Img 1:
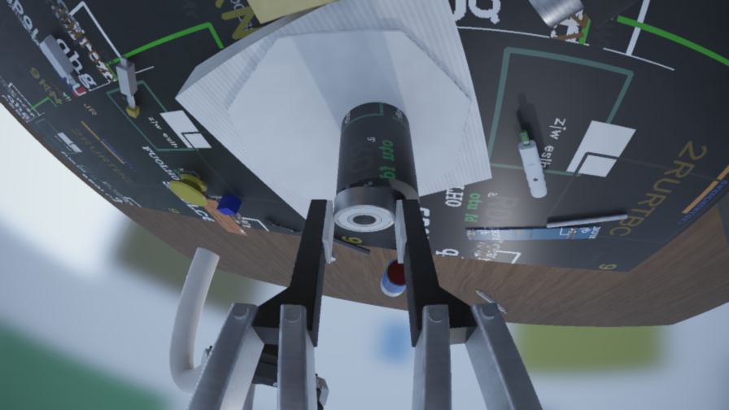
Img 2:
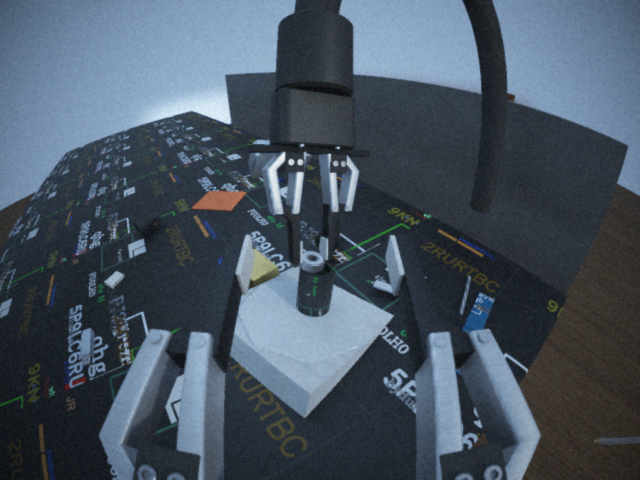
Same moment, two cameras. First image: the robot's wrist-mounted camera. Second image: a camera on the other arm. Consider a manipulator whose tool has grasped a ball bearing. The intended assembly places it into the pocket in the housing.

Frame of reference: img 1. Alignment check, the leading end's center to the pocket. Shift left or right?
Right

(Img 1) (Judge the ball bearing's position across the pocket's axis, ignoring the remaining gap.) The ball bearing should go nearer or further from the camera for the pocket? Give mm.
Further, 4 mm.

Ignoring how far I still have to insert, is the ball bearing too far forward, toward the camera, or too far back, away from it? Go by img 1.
It's too far forward.

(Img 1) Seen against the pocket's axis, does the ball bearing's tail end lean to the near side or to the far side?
Far side

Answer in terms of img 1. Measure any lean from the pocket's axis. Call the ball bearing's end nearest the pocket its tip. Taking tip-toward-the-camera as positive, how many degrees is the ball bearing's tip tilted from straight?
7 degrees
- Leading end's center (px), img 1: (364, 202)
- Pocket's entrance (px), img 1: (377, 204)
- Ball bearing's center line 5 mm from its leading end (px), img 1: (364, 213)
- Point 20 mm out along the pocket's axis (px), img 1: (378, 248)
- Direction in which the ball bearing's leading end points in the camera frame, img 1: [0.01, -0.89, 0.46]
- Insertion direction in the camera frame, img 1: [0.00, -0.83, 0.56]
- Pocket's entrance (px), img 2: (317, 268)
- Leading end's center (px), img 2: (311, 264)
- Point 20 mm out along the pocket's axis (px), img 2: (320, 249)
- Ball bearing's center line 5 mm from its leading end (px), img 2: (312, 260)
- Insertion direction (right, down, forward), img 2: [-0.12, 0.90, 0.41]
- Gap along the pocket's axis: 2 mm
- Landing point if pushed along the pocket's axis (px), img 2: (311, 266)
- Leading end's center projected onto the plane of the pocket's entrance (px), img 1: (364, 198)

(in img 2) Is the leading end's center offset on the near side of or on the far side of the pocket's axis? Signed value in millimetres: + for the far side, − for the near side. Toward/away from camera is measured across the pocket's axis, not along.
1

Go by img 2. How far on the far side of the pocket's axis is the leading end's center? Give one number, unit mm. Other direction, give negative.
1
